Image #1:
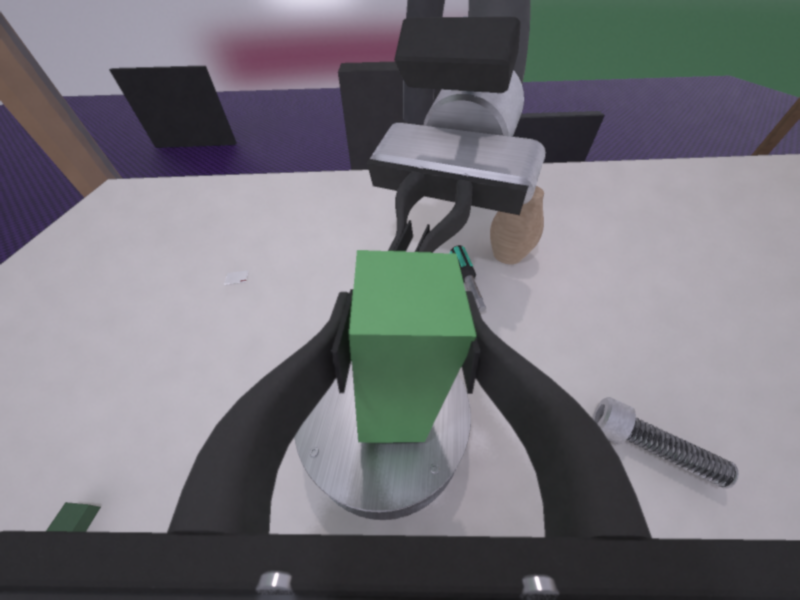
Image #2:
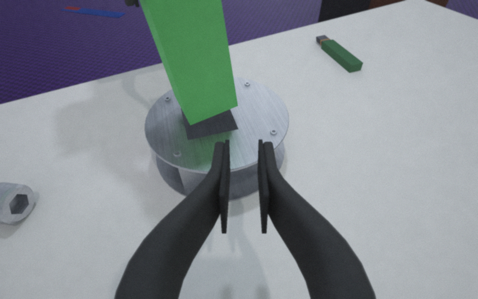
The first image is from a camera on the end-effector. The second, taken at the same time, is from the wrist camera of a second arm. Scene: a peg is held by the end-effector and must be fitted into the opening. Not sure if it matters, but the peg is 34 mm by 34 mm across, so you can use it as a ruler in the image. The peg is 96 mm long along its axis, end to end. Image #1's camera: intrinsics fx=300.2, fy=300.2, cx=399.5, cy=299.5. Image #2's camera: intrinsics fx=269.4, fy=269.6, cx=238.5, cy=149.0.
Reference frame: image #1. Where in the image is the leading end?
[391, 408]
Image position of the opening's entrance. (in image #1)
[394, 404]
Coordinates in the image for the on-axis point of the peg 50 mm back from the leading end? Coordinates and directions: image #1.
[398, 363]
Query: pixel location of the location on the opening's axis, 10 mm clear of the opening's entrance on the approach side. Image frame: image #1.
[393, 397]
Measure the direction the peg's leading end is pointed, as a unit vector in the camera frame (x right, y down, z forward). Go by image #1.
[-0.08, 0.65, 0.75]
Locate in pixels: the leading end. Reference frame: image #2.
[205, 101]
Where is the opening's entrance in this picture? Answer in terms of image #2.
[208, 118]
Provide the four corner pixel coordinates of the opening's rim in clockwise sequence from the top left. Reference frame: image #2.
[180, 108], [226, 99], [238, 129], [187, 140]
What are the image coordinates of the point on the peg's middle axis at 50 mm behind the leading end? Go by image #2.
[186, 30]
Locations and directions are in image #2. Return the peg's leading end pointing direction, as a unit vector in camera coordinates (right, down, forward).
[0.12, 0.65, 0.75]
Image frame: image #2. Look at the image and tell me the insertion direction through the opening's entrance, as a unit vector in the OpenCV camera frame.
[0.03, 0.68, 0.74]
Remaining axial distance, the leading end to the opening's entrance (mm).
9.7 mm
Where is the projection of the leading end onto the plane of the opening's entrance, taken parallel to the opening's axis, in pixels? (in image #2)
[207, 112]
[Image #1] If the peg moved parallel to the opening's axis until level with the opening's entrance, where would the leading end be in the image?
[391, 415]
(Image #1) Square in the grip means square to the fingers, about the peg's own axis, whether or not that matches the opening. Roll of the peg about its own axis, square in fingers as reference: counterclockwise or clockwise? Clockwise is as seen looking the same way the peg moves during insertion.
counterclockwise
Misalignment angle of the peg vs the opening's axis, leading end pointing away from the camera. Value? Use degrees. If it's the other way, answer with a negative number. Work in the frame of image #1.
1
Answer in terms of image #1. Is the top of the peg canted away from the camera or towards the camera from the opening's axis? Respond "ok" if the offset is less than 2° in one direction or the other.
ok
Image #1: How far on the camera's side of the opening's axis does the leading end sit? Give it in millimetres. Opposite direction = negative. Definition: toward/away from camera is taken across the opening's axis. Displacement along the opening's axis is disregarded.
6.3
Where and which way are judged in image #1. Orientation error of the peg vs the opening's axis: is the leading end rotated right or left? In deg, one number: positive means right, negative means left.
-5
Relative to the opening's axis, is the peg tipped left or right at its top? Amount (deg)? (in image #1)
right, 5°
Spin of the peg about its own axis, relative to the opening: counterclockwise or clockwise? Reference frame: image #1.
counterclockwise
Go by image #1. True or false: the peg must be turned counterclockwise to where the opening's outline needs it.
False
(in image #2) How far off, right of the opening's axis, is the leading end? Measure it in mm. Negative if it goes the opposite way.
-0.3
